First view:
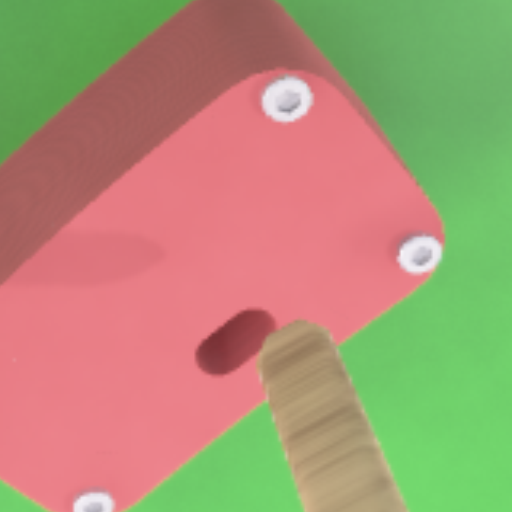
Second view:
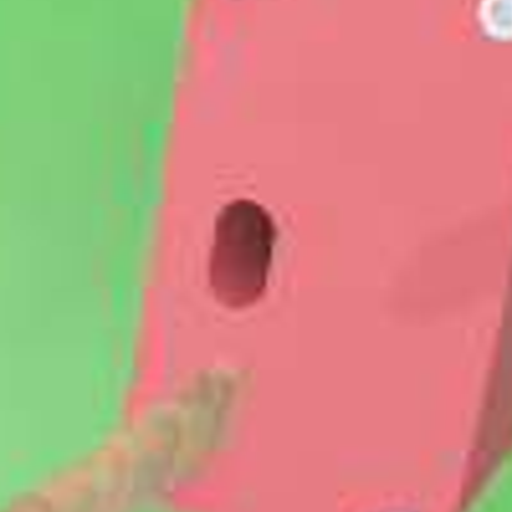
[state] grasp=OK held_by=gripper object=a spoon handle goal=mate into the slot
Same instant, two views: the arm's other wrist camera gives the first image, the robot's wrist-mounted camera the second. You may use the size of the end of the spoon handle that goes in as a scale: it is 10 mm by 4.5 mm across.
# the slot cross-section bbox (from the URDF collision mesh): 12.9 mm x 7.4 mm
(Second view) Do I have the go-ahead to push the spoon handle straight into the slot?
No. Twist the spoon handle 10° anticlockwise, as seen from its back end. Move the spoon handle 6 mm to the left and 11 mm toward the top of the picture. Then push it straight in.
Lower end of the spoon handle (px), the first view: [287, 334]
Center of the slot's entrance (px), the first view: [235, 342]
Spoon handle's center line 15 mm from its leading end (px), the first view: [313, 403]
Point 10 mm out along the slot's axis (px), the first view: [248, 382]
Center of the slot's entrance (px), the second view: [240, 254]
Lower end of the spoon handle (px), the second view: [227, 394]
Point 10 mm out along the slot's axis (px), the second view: [208, 273]
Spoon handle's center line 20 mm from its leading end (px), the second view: [152, 450]
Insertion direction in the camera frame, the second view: [0.54, -0.13, 0.83]
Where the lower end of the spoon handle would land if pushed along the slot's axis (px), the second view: [281, 353]
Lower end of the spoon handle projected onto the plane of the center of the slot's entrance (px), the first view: [262, 268]
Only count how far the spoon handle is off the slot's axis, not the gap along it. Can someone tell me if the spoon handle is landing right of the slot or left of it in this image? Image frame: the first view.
It's landing right of it.
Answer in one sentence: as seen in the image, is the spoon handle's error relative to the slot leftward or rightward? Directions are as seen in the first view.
Its error is rightward.
